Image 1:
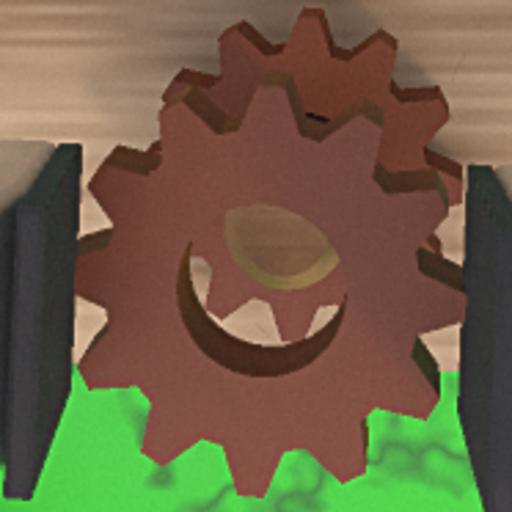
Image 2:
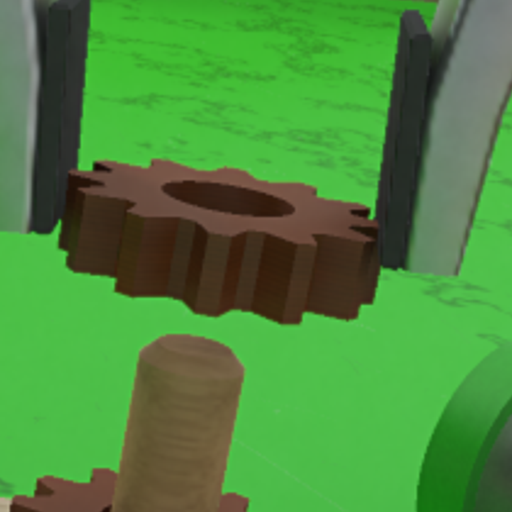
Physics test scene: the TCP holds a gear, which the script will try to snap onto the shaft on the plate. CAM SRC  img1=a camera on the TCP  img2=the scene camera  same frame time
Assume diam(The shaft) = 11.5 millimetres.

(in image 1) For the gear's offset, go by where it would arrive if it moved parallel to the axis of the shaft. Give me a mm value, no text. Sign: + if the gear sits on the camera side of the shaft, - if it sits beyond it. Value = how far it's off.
-0.9
